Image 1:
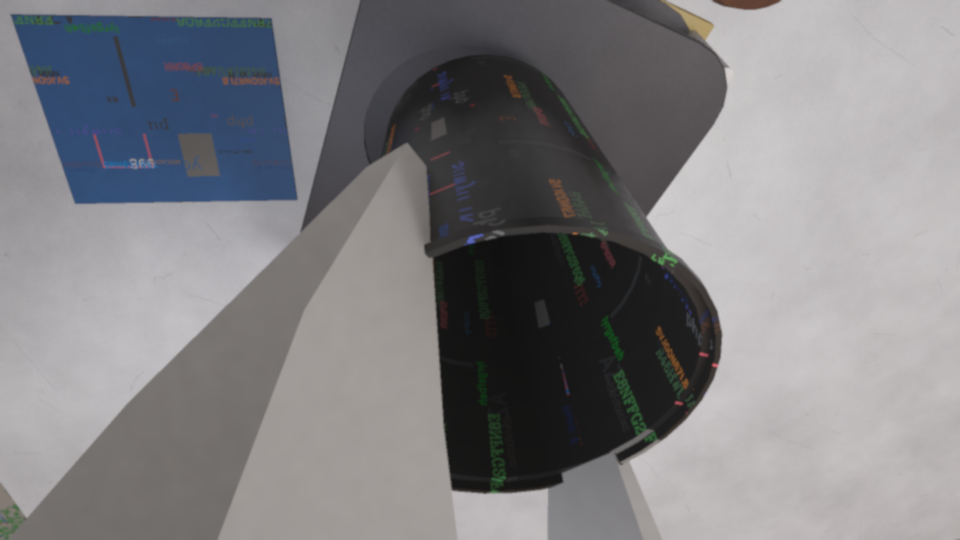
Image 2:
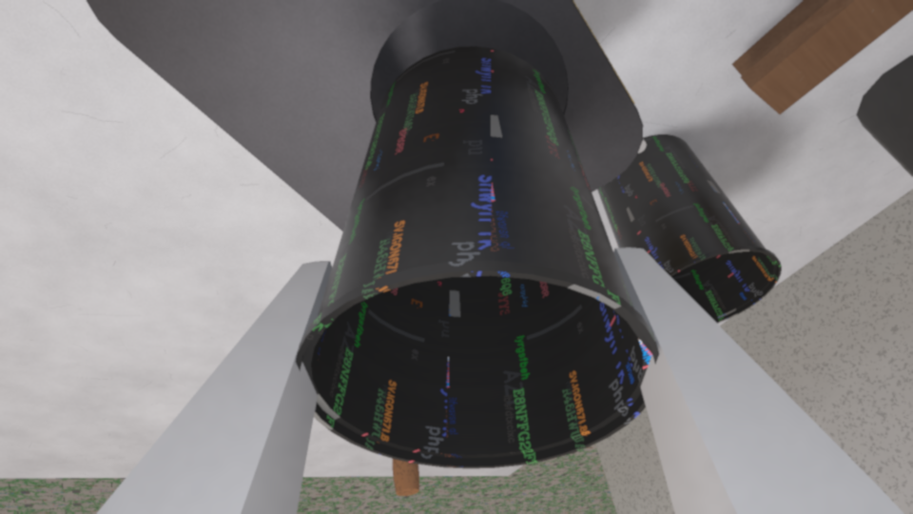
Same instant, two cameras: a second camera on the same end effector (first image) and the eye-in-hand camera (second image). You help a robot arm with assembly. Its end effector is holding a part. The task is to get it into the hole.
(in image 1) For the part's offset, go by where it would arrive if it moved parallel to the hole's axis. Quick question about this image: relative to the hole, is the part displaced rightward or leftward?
It's displaced rightward.

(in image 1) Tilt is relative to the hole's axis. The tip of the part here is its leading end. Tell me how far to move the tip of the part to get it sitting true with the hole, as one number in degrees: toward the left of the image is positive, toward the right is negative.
-4°

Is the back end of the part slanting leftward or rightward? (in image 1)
It slants rightward.

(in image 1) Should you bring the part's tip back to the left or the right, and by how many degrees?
The right, 4°

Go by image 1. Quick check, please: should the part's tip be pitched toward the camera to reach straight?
Yes

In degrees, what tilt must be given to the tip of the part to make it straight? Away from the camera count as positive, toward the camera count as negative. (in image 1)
-2°

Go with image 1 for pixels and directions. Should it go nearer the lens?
No

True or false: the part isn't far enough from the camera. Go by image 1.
True
